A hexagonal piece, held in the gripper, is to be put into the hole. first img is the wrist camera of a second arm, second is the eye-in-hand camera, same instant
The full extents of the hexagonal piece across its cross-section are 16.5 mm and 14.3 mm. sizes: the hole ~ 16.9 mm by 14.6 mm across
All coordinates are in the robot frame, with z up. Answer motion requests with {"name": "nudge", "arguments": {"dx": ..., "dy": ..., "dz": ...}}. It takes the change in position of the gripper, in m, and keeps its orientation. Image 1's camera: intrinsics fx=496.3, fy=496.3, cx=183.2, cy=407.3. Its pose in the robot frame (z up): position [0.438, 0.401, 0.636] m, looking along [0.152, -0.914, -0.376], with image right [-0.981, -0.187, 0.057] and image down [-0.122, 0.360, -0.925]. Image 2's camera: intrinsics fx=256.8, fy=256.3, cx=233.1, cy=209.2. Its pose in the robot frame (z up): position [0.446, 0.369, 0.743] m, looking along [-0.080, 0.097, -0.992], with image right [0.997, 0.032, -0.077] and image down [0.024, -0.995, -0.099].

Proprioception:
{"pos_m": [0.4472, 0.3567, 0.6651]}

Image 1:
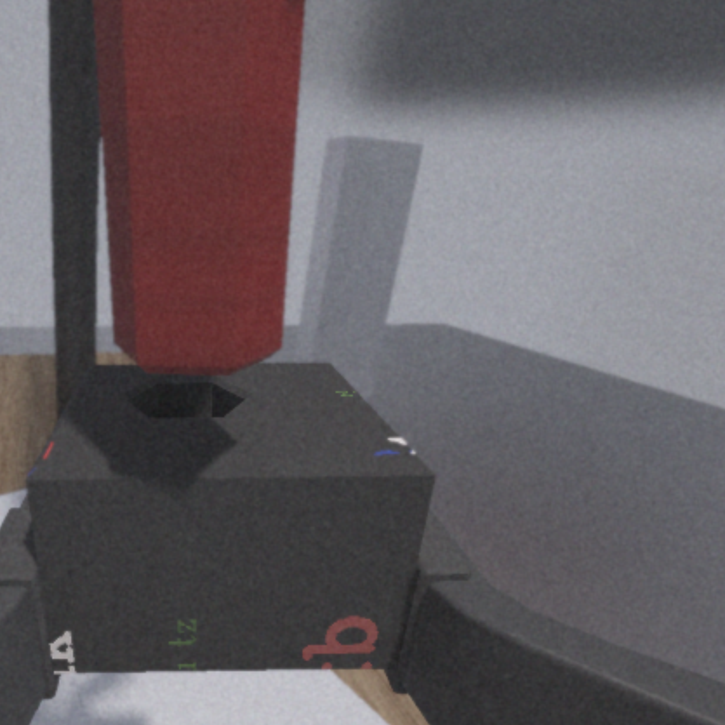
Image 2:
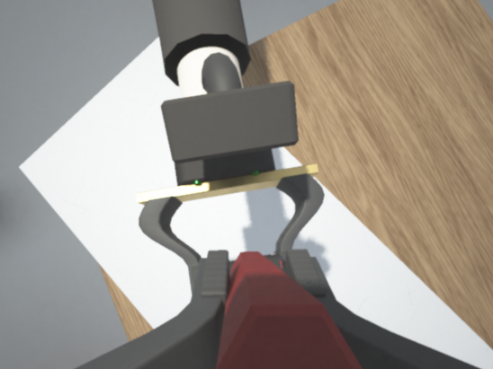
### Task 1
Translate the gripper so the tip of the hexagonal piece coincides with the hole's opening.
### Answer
{"name": "nudge", "arguments": {"dx": 0.0038, "dy": -0.0189, "dz": -0.0113}}
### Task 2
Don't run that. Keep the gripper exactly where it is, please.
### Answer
{"name": "nudge", "arguments": {"dx": 0.0000, "dy": 0.0000, "dz": 0.0000}}
